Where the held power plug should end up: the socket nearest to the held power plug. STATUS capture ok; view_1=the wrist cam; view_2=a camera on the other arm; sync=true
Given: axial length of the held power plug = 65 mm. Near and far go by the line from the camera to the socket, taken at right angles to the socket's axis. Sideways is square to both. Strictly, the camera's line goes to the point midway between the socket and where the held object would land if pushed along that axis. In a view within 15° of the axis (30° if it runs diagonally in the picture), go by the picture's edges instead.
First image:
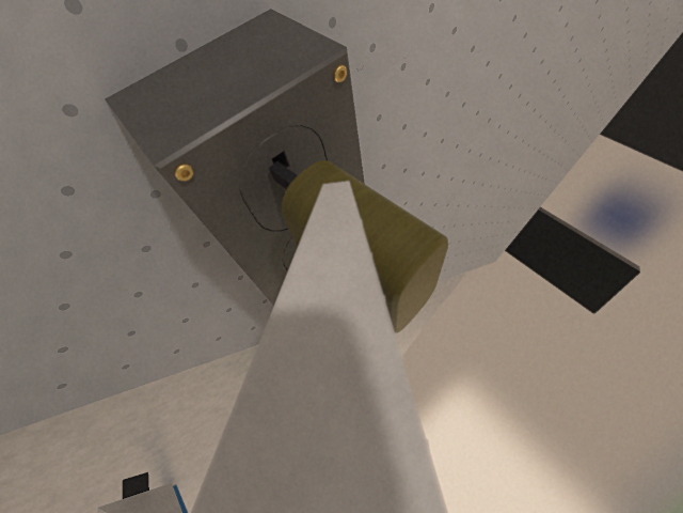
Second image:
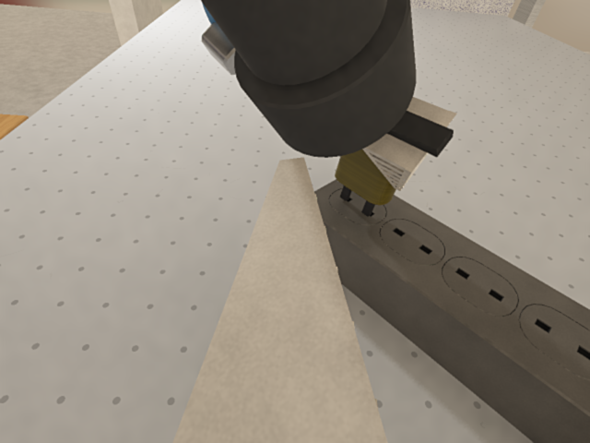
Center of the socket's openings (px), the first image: (289, 184)
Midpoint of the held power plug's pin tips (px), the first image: (283, 190)
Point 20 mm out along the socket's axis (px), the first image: (320, 212)
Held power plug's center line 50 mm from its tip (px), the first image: (383, 265)
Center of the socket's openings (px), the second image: (357, 205)
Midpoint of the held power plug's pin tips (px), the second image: (354, 206)
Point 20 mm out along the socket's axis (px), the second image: (363, 184)
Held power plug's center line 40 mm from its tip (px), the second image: (371, 161)
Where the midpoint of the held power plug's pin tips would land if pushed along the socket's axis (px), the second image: (354, 207)
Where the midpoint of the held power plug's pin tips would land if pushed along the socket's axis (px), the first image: (282, 189)
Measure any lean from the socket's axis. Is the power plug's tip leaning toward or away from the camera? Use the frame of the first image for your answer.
It's leaning toward the camera.
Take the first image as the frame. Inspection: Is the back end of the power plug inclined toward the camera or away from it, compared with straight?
The back end is inclined 4° away from the camera.
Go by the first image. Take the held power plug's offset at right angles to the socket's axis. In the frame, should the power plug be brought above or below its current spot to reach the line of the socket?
Above
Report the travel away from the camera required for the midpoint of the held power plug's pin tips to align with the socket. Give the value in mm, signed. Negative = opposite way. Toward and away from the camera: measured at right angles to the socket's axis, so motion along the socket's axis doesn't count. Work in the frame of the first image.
1.2
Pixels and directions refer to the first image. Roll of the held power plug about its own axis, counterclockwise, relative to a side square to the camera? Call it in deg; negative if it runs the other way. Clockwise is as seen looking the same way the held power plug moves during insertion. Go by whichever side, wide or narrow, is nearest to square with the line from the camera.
-21
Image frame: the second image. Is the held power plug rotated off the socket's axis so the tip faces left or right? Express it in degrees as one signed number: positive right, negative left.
-5
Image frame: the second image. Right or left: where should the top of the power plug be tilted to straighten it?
left
